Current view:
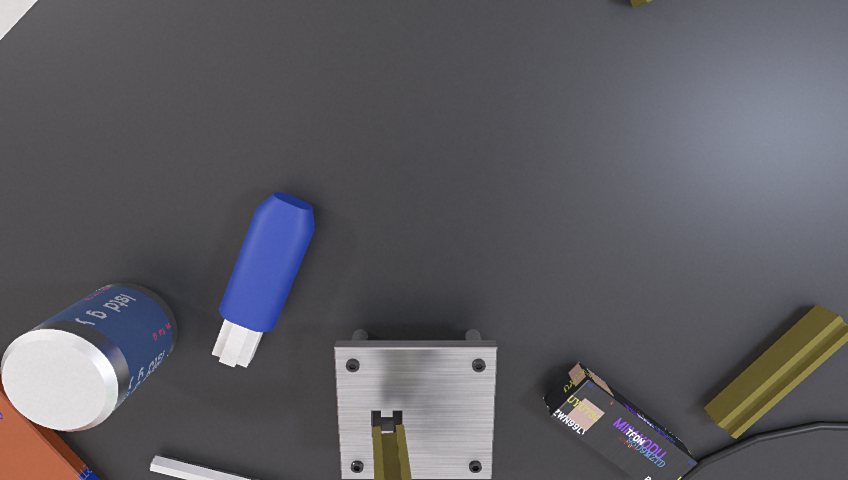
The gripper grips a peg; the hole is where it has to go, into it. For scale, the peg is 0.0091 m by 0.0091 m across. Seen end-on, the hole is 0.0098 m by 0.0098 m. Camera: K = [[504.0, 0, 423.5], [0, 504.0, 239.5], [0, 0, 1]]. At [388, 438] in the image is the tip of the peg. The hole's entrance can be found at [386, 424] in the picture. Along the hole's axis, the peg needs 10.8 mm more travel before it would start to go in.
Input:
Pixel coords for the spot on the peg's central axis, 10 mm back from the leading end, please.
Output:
[390, 461]

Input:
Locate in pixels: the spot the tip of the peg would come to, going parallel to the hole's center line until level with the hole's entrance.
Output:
[390, 415]

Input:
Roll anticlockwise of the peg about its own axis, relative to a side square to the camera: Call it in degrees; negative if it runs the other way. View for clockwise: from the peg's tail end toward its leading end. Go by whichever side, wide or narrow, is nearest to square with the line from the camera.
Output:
-3

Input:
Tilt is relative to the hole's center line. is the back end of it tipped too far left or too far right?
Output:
right

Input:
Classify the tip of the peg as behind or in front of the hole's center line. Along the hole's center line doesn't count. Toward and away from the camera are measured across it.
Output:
In front

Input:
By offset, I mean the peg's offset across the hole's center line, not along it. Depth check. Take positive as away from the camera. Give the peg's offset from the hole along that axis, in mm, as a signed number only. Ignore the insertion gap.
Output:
-3

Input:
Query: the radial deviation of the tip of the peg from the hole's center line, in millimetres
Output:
3 mm
